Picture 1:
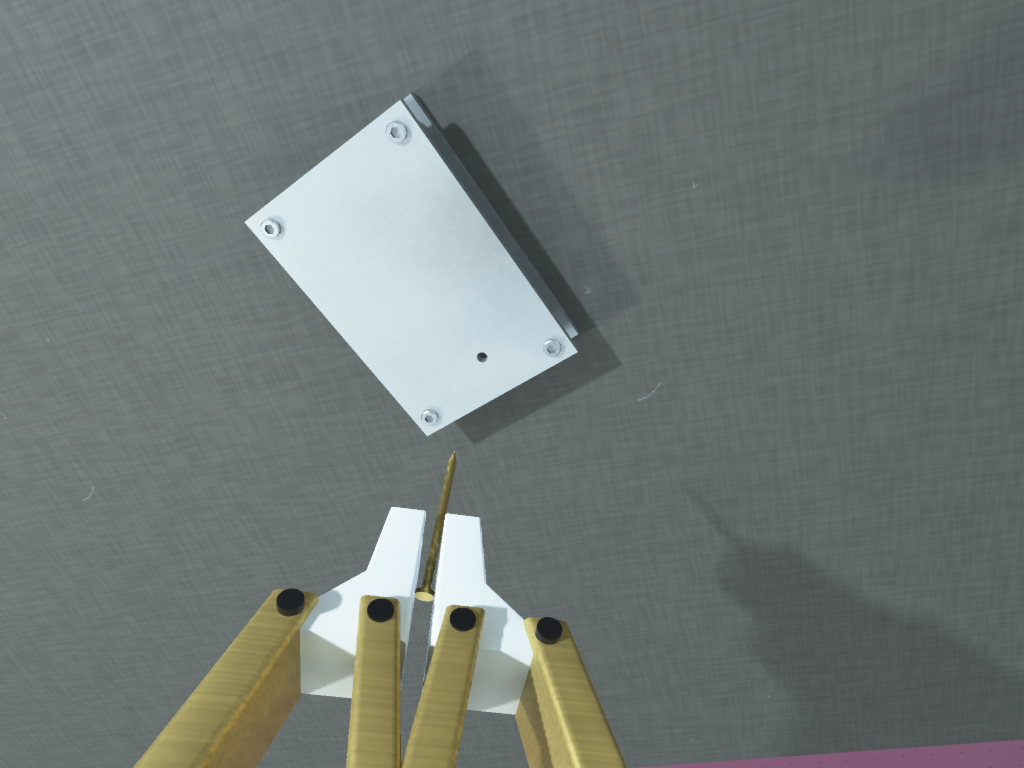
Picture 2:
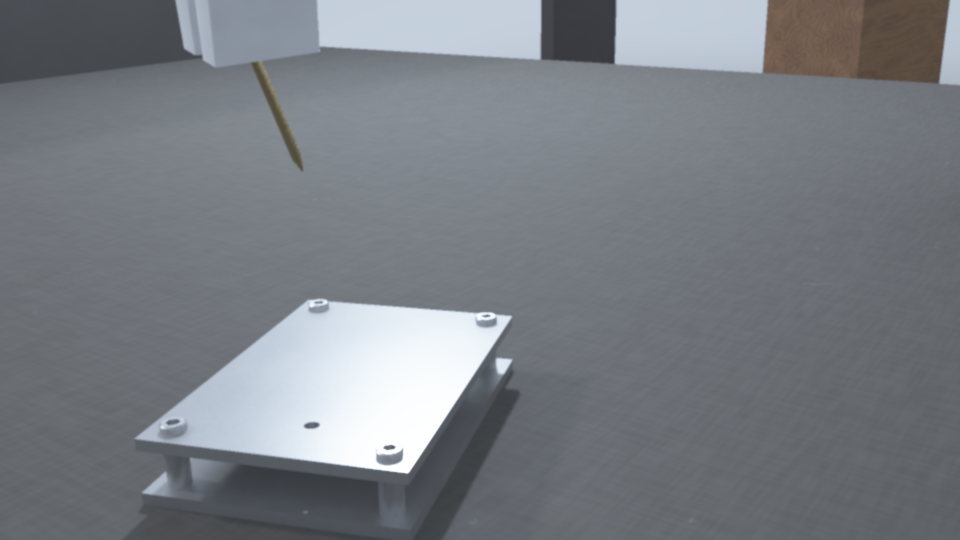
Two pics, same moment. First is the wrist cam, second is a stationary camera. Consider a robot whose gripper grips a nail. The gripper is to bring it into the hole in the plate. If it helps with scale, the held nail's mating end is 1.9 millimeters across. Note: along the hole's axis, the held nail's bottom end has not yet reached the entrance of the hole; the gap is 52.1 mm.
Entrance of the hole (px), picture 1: (482, 357)
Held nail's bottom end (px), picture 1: (454, 451)
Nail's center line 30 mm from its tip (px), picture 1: (429, 570)
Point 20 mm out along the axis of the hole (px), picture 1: (472, 390)
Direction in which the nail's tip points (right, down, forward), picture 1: [0.12, -0.75, 0.65]
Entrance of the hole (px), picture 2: (311, 425)
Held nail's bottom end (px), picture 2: (302, 171)
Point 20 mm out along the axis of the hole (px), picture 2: (305, 333)
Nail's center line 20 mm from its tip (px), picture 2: (260, 72)
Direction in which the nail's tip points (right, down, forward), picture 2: [0.29, 0.83, 0.48]
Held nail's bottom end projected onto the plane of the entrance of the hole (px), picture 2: (320, 423)
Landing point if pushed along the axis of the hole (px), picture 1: (483, 352)
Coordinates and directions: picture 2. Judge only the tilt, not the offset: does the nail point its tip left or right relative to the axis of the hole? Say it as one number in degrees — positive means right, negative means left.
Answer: 18
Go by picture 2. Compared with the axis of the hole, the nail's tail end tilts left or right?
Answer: Left
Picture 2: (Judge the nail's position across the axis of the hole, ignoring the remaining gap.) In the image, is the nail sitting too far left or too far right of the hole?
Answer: Right
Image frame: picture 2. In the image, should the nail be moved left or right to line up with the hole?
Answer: Left
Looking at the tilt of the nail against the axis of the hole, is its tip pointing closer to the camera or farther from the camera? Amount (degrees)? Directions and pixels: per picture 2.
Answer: Farther, 8°
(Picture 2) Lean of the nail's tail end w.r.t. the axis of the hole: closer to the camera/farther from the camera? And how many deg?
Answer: Closer, 8°
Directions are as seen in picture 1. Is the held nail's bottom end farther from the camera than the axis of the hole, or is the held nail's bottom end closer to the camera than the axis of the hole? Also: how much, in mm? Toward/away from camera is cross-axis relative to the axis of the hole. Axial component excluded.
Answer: Closer, 1.8 mm
